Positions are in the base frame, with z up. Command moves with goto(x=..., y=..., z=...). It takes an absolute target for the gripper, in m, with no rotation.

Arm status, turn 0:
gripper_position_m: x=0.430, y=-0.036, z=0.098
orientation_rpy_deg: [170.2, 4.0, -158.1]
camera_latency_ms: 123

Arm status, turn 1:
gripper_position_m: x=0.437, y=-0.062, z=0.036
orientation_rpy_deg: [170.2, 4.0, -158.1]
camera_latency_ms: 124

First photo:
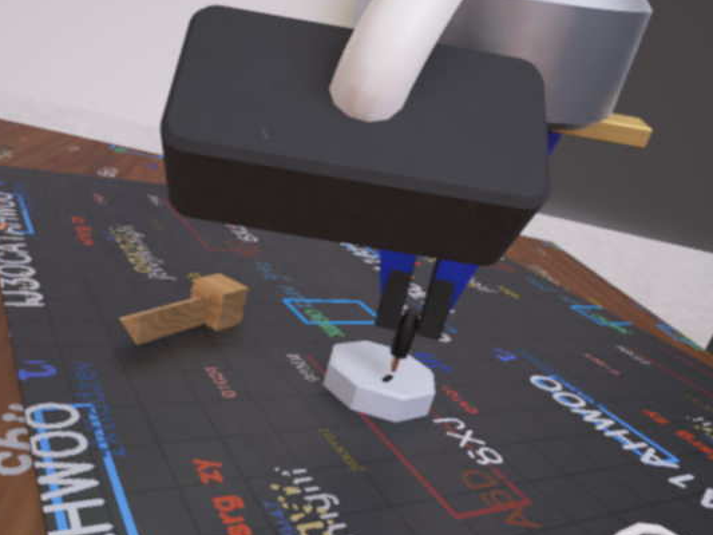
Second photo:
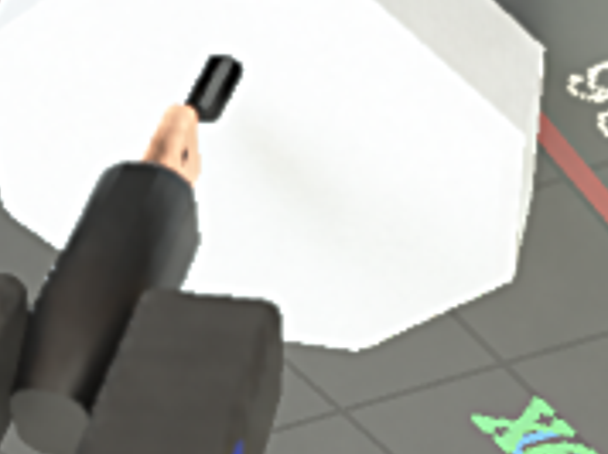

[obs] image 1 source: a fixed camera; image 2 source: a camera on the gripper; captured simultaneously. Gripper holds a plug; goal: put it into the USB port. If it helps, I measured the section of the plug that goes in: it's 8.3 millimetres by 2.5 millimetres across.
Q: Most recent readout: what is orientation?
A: [170.2, 4.0, -158.1]
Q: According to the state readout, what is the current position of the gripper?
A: x=0.437, y=-0.062, z=0.036
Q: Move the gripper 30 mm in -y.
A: goto(x=0.437, y=-0.092, z=0.036)
